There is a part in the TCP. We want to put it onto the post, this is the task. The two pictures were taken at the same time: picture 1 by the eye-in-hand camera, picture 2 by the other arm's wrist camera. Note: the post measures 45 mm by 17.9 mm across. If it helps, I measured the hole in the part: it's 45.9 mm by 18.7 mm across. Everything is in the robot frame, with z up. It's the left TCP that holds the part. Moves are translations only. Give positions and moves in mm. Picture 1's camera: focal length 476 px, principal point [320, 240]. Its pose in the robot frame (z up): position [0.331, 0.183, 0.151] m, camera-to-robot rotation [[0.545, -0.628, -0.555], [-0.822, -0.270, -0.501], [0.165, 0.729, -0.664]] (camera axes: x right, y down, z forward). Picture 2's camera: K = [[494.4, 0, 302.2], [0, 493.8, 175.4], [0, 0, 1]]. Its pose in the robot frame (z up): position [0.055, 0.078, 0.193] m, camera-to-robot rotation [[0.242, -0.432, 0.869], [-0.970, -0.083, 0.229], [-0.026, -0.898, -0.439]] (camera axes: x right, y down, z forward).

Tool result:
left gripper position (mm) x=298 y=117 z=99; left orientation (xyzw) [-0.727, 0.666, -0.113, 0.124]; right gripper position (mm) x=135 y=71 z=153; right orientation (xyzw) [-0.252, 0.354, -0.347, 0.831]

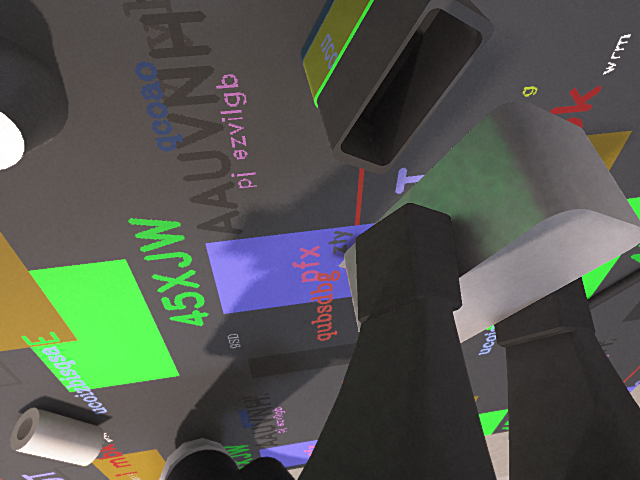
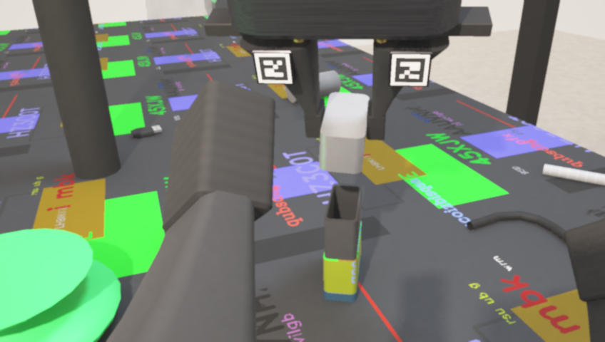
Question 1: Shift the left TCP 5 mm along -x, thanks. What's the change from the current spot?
x=-5 y=0 z=0
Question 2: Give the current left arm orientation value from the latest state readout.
[-0.727, 0.666, -0.113, 0.124]
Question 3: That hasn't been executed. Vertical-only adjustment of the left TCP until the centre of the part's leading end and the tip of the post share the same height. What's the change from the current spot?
x=0 y=0 z=-35
